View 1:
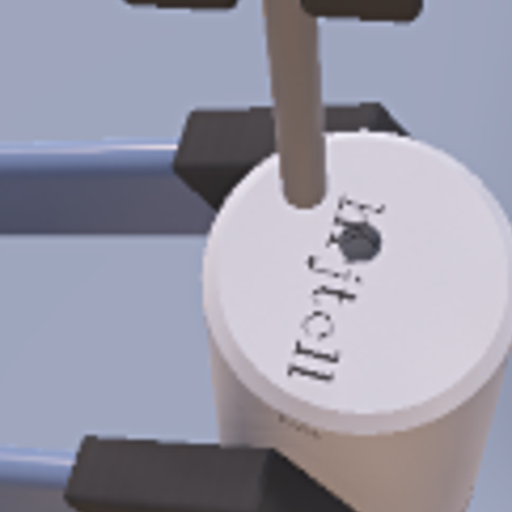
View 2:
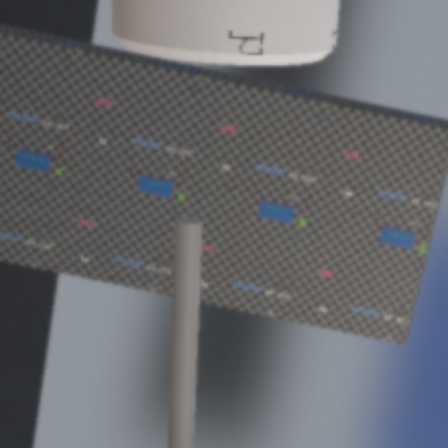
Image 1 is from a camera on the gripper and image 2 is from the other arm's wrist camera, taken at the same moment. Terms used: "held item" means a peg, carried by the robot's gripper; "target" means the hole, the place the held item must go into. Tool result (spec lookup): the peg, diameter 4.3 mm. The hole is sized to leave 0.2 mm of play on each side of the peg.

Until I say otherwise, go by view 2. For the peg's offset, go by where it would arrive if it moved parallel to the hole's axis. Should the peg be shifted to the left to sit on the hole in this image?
No
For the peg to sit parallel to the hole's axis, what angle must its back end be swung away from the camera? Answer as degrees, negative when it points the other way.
2
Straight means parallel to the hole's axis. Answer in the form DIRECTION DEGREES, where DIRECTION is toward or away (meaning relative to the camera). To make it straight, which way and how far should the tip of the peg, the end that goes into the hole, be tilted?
toward 2
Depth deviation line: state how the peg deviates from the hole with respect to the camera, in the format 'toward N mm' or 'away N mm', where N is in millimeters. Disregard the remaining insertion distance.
toward 3.4 mm
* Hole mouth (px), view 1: (360, 242)
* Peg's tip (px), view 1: (304, 188)
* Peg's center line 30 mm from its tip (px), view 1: (291, 20)
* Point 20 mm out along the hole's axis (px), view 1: (366, 157)
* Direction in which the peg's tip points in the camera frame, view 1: [0.00, 0.24, 0.97]
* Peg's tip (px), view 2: (188, 220)
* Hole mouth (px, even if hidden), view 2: (245, 51)
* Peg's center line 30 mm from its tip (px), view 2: (182, 397)
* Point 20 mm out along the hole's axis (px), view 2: (239, 179)
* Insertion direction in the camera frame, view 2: [0.07, -0.94, -0.33]
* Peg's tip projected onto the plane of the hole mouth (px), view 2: (193, 51)
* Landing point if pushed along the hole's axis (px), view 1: (303, 296)
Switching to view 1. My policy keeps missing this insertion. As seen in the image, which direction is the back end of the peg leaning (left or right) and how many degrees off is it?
Left, 2 degrees
